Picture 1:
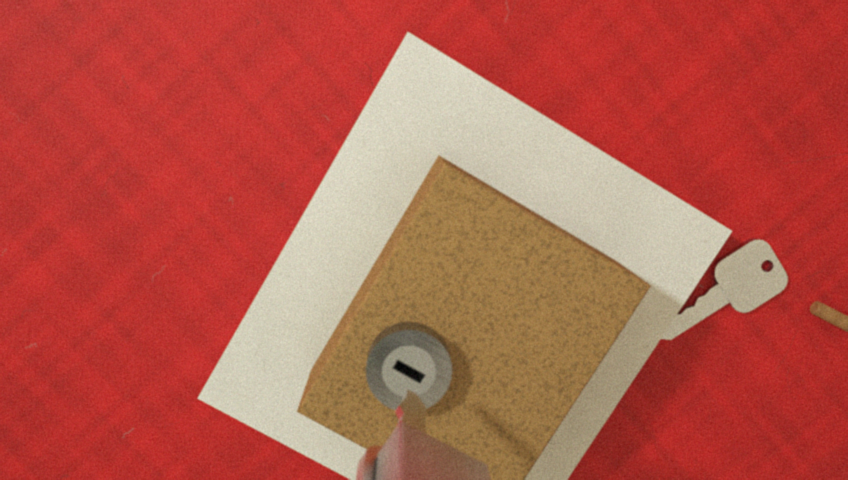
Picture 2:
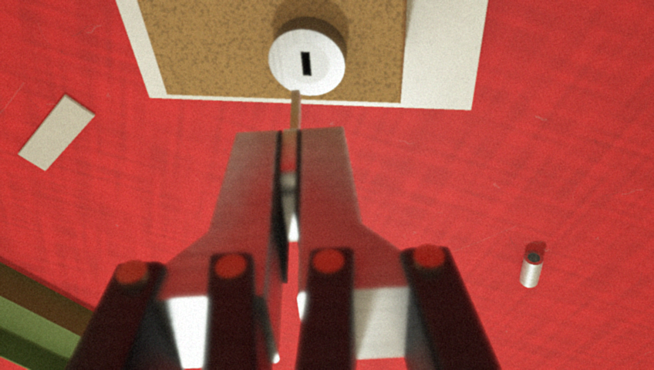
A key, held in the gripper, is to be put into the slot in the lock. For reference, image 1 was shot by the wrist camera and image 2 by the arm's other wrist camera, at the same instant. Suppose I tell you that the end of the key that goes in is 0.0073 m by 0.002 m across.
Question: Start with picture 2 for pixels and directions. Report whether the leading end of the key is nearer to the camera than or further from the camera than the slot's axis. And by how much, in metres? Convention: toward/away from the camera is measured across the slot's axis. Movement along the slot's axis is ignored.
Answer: 0.0000 m

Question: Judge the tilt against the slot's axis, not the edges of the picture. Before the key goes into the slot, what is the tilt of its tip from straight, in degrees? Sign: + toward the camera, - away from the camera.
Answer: -7°

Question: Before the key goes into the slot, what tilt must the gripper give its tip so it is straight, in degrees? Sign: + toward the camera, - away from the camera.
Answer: +7°

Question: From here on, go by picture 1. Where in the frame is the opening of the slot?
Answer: (408, 371)

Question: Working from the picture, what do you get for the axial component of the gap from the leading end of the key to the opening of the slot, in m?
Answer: 0.0146 m

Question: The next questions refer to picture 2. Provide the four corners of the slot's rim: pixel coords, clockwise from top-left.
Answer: (300, 51), (309, 51), (312, 76), (302, 75)

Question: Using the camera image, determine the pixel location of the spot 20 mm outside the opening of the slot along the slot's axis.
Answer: (293, 108)

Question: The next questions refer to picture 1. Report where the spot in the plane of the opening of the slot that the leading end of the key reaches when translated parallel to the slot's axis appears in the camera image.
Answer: (409, 371)

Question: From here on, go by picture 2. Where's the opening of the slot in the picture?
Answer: (306, 63)

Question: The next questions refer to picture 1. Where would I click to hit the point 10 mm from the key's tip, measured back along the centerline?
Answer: (408, 420)

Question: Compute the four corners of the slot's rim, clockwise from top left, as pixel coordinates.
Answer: (397, 359), (425, 374), (420, 383), (392, 368)

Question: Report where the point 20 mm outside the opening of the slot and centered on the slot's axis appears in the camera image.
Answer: (409, 404)

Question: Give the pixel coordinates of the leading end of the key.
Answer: (409, 394)

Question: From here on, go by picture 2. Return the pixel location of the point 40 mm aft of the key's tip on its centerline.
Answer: (293, 201)

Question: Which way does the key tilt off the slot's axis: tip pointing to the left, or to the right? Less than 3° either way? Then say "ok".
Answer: left

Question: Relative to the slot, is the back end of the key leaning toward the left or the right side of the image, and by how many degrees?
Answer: Toward the right side, 8 degrees

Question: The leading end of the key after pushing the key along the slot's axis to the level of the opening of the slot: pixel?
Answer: (306, 63)

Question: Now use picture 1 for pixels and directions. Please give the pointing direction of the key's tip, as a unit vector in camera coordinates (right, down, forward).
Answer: [0.00, -0.33, 0.94]

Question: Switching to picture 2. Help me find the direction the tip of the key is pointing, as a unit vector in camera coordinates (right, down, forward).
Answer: [-0.02, -0.65, 0.76]

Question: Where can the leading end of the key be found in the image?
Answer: (296, 95)

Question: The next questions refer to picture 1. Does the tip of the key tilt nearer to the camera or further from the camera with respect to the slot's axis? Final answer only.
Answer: nearer

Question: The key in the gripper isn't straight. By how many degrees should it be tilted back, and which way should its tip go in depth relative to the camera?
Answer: 10°, tip away from the camera
